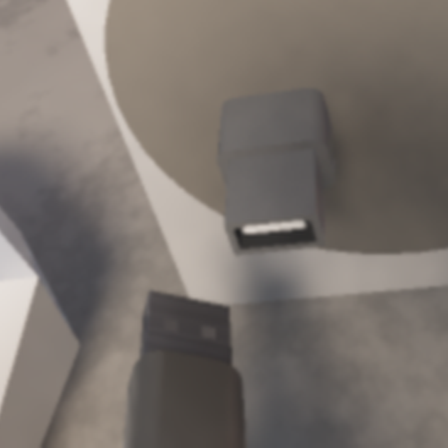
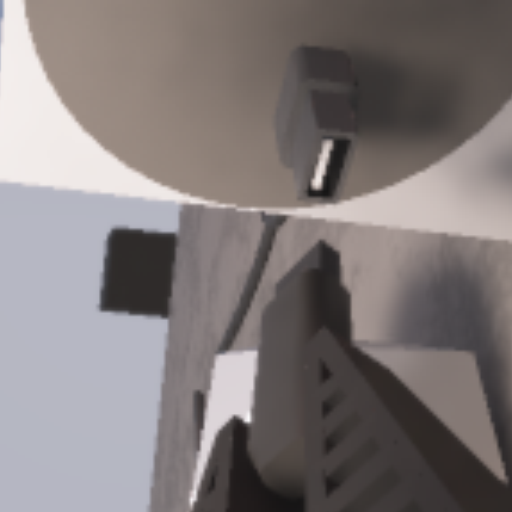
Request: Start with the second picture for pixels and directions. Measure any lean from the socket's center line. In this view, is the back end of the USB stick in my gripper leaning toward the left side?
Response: Yes

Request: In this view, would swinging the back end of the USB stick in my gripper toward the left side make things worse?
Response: Yes

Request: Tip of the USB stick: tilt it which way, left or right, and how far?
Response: 5.7° to the left

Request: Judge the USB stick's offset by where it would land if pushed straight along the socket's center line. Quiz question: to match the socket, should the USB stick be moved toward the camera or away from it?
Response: Toward it

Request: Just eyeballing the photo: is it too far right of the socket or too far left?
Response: It's too far left.

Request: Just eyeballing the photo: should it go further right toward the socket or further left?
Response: It should go further right.

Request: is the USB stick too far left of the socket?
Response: yes

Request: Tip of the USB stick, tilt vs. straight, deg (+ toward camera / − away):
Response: -11.2°

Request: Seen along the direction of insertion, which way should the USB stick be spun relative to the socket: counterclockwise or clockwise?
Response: It should be spun counterclockwise.
